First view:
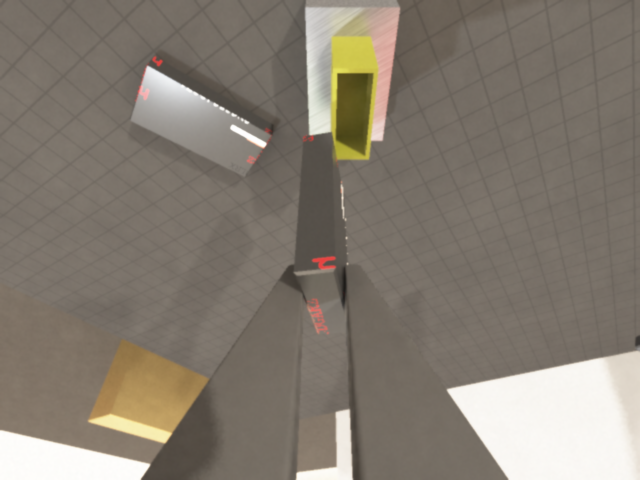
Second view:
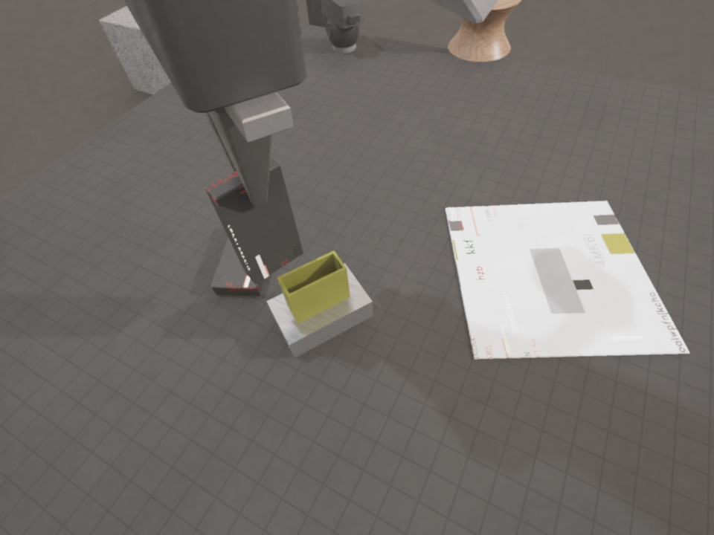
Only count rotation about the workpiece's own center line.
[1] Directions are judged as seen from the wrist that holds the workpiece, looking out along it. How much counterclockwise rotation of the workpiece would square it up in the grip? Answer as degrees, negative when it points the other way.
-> -10

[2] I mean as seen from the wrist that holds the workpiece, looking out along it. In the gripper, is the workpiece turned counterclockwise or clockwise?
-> counterclockwise

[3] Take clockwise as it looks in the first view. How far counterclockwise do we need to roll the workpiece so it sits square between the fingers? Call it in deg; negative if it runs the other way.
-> -10
